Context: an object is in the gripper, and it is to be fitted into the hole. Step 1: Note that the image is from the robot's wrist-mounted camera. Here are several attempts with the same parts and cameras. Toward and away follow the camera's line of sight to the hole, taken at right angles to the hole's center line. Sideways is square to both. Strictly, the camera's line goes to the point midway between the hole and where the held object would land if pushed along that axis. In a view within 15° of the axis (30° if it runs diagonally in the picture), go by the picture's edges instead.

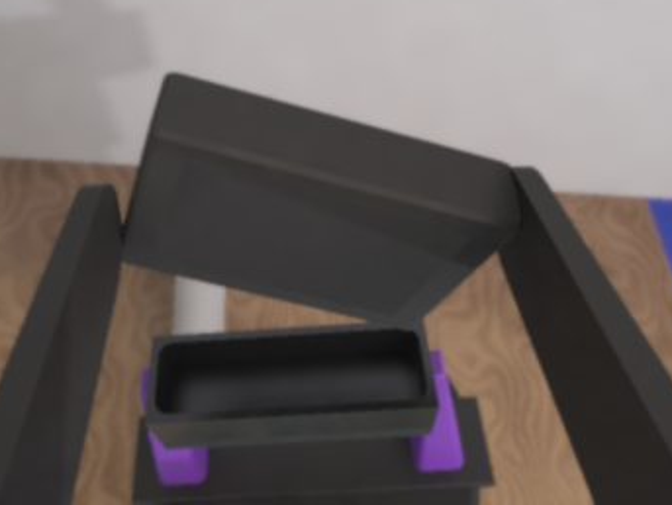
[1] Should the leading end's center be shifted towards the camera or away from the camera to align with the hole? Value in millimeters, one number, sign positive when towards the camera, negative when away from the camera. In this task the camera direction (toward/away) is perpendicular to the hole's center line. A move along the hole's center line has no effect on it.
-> 6.3

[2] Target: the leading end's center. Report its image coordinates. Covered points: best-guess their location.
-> [270, 267]

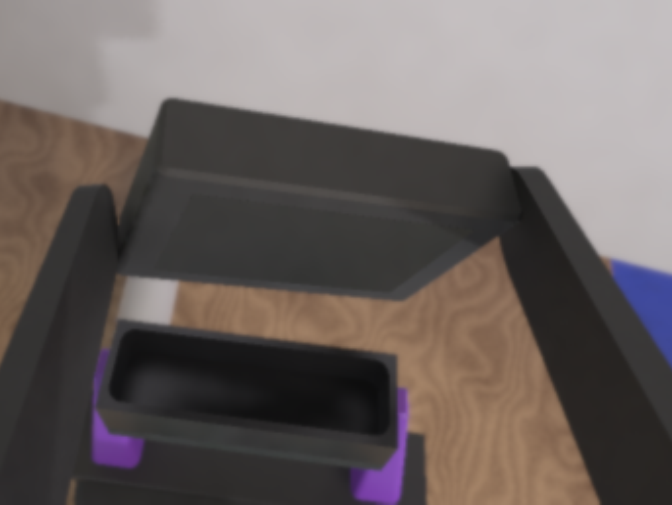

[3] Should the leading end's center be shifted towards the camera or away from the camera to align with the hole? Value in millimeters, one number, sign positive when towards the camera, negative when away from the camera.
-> 12.2

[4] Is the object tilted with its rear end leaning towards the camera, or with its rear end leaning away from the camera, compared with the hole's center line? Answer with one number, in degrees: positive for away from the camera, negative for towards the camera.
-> -2.0

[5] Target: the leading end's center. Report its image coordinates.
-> [267, 257]

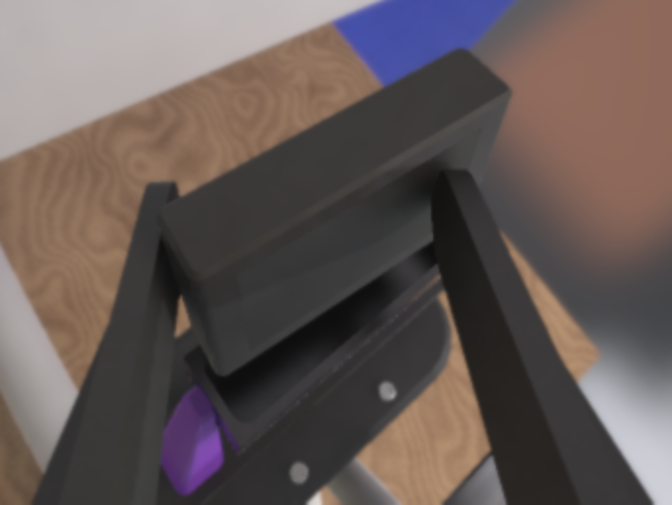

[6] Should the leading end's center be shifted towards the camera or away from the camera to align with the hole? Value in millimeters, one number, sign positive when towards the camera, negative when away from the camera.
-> 0.8

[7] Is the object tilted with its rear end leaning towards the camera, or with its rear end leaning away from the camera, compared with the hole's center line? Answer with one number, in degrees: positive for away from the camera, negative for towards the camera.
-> 4.3

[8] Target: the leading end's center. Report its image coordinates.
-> [336, 265]
